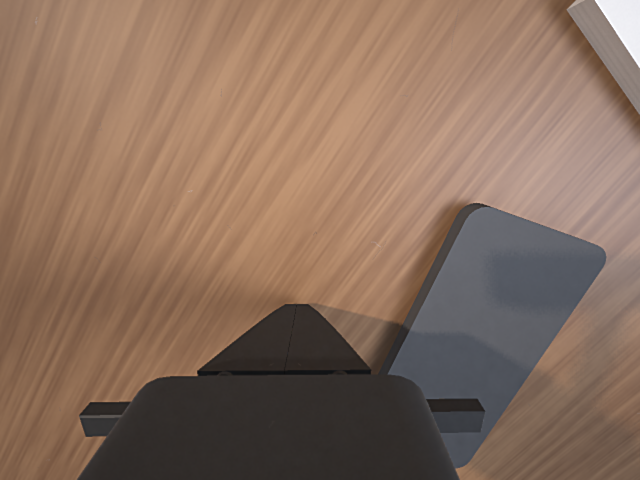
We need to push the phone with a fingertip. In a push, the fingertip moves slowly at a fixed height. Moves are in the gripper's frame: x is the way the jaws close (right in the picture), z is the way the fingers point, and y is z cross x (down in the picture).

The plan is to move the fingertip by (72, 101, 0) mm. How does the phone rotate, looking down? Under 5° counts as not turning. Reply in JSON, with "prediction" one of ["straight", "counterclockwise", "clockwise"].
{"prediction": "counterclockwise"}

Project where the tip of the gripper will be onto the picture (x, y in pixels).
(414, 449)

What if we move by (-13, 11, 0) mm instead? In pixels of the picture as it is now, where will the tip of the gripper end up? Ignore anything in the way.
(272, 328)

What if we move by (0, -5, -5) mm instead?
(296, 306)
